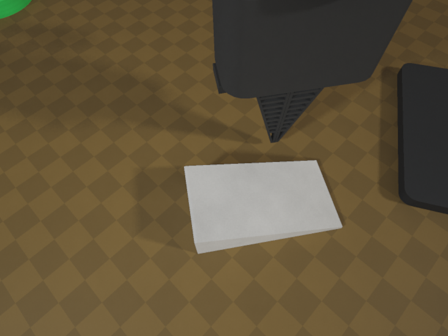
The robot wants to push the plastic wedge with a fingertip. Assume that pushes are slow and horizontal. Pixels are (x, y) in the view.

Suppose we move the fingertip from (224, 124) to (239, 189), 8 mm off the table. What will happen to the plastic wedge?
It slides along with almost no turn.

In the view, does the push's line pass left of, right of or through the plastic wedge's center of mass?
Through it

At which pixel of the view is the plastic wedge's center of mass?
(243, 202)
